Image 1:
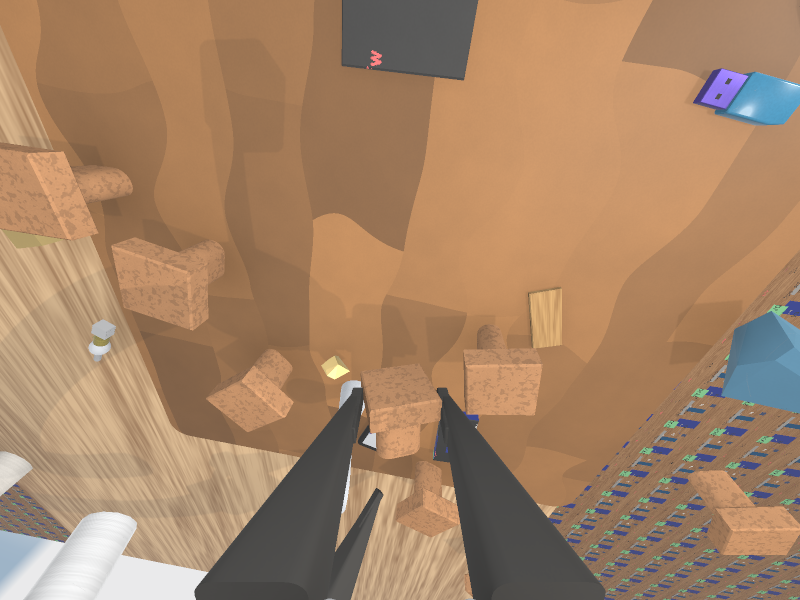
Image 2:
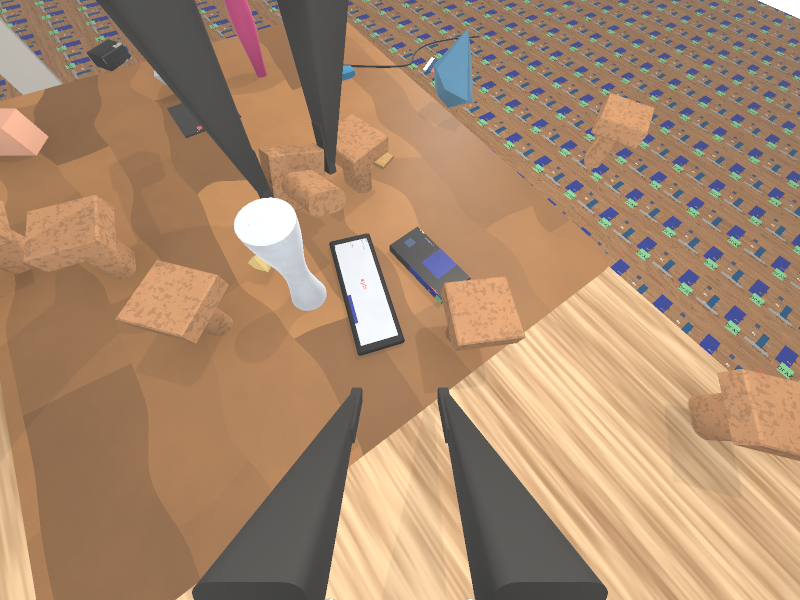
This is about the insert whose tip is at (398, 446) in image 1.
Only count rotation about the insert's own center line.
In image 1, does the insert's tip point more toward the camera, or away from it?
away
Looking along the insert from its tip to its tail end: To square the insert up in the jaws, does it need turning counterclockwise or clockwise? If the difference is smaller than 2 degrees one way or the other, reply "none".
counterclockwise
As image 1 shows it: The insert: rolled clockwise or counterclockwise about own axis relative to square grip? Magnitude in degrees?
counterclockwise, 14 degrees
